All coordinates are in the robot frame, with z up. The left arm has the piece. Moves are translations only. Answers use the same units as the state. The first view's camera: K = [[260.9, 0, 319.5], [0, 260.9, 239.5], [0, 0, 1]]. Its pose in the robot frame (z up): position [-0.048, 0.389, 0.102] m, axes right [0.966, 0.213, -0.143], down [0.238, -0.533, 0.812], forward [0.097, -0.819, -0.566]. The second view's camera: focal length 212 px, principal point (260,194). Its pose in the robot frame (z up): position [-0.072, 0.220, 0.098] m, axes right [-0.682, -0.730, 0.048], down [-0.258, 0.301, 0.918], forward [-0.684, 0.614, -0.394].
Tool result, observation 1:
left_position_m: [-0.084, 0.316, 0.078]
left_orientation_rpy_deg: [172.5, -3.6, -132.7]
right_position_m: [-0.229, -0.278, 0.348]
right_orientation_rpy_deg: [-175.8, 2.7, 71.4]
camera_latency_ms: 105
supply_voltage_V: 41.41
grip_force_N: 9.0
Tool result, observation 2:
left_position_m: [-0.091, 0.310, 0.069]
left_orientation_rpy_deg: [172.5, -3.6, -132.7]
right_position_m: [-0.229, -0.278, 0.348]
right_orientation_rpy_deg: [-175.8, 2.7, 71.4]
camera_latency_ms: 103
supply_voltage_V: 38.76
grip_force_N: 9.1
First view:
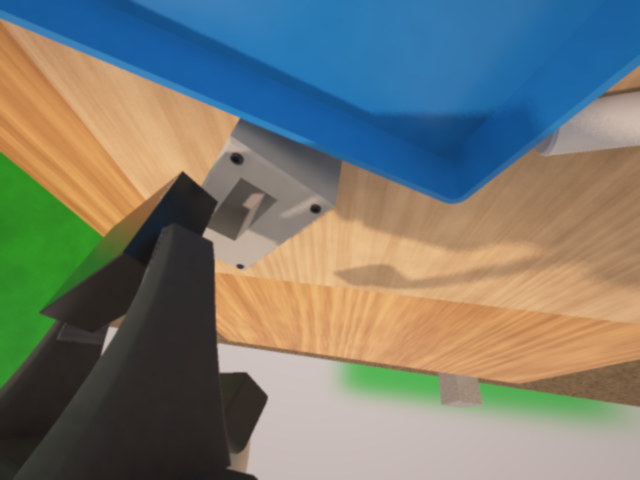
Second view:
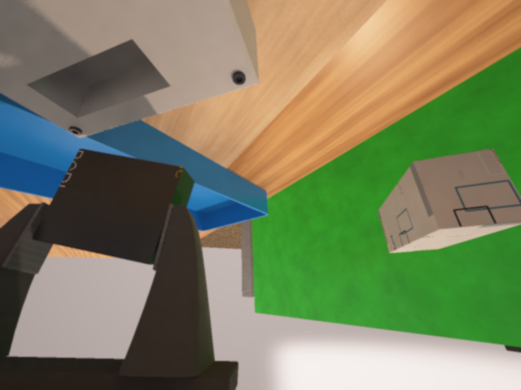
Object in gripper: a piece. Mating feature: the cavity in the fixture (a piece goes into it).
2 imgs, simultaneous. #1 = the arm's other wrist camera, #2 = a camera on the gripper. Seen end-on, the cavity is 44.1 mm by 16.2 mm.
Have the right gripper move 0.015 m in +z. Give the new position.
[-0.229, -0.278, 0.363]

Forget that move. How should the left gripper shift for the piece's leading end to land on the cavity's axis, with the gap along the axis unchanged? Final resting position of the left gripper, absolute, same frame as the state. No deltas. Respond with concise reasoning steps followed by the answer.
Now at [-0.091, 0.310, 0.069]
Move by [0.021, -0.013, 0.000]
x: -0.091 + 0.021 = -0.070
y: 0.310 - 0.013 = 0.297
z: 0.069 + 0.000 = 0.069
Final answer: [-0.070, 0.297, 0.069]

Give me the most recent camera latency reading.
103 ms
